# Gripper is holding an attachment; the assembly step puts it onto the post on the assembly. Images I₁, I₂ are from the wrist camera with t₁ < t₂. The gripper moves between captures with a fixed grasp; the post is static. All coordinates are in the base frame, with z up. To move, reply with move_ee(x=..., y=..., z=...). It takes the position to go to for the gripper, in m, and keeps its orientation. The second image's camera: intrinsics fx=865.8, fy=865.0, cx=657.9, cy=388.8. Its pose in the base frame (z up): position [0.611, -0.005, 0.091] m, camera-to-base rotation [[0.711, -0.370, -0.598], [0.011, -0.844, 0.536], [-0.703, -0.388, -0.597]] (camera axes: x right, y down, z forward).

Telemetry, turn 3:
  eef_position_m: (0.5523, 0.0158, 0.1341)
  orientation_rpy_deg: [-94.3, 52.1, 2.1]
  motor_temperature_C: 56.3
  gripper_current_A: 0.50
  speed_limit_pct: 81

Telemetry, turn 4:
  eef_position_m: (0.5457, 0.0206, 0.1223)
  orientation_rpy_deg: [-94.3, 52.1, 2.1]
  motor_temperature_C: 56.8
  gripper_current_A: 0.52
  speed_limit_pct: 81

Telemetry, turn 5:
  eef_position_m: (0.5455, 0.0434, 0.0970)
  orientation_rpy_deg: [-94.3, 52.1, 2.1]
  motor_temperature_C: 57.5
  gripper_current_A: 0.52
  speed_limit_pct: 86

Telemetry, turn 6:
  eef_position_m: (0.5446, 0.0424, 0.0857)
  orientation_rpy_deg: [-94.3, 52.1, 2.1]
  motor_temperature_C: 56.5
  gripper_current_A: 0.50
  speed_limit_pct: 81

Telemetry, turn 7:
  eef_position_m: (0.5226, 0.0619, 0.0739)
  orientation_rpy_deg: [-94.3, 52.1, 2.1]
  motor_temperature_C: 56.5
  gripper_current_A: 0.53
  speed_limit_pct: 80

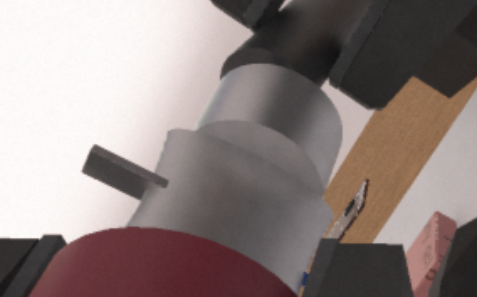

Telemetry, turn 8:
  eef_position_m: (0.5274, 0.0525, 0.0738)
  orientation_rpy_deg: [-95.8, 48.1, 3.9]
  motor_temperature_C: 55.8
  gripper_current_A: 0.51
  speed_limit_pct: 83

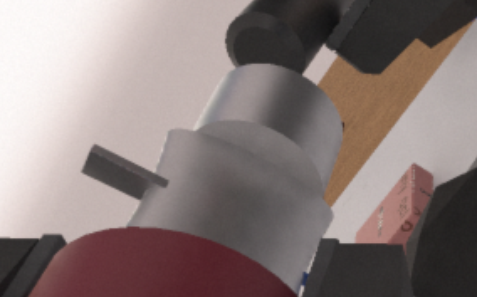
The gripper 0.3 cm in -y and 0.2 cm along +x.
move_ee(x=0.5294, y=0.0495, z=0.0738)
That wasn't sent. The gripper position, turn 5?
(0.5455, 0.0434, 0.0970)
